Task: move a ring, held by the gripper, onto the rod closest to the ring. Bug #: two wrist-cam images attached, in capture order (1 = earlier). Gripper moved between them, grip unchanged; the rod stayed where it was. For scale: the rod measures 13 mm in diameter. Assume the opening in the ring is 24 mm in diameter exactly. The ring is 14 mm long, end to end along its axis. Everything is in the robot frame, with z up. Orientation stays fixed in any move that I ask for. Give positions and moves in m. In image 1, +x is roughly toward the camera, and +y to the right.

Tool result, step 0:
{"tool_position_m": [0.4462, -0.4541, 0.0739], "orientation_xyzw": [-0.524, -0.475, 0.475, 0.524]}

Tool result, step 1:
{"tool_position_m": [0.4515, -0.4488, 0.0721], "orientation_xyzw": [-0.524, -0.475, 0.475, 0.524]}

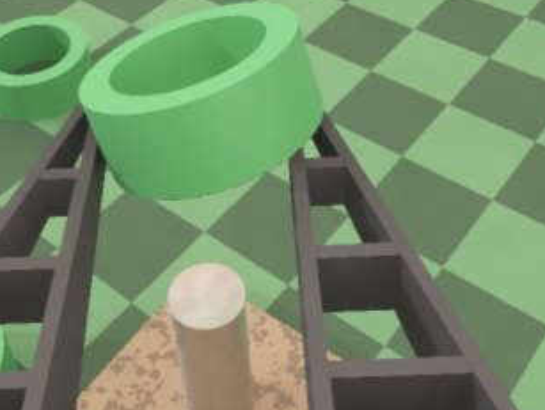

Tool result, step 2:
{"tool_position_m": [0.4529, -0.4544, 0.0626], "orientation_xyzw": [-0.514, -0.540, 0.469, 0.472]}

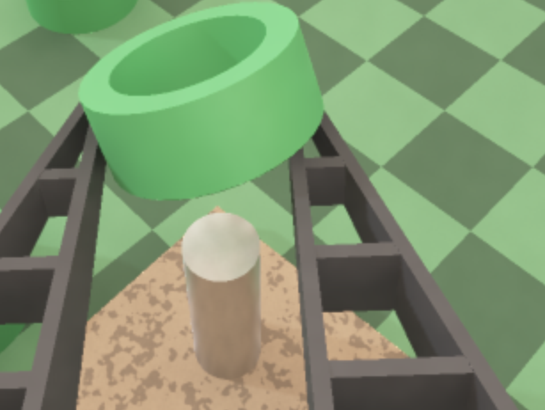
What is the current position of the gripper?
[0.4529, -0.4544, 0.0626]
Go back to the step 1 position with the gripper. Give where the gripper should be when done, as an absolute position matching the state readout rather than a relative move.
[0.4515, -0.4488, 0.0721]
